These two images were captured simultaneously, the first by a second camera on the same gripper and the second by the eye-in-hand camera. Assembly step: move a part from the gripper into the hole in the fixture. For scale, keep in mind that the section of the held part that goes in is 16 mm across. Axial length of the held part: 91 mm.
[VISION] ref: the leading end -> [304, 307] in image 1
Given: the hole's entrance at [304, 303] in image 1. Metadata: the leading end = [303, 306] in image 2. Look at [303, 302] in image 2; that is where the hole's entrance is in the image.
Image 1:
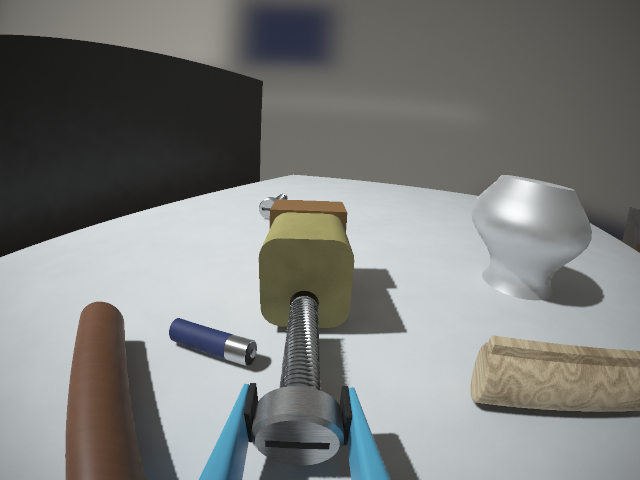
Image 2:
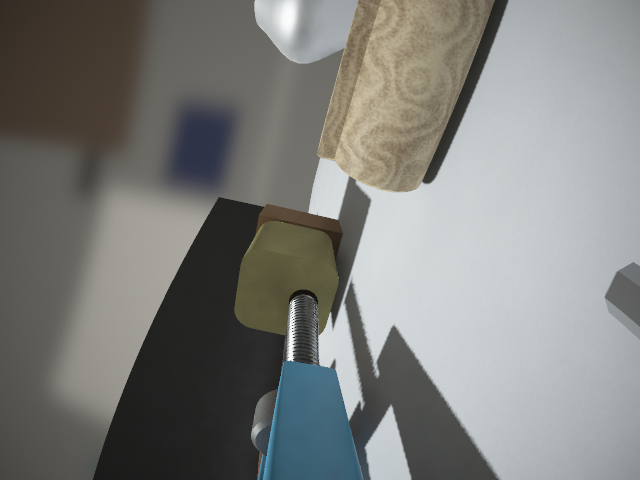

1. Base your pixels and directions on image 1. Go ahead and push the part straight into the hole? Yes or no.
Yes. It's lined up and straight, so guide it straight in.
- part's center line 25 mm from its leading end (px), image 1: [302, 333]
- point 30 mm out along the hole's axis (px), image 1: [303, 333]
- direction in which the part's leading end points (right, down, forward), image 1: [-0.02, -0.31, 0.95]
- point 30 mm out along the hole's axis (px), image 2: [302, 332]
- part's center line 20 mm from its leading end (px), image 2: [302, 326]
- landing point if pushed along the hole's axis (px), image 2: [303, 302]
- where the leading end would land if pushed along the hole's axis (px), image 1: [304, 303]

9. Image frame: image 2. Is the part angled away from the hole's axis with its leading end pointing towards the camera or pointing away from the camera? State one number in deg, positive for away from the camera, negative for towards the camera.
0
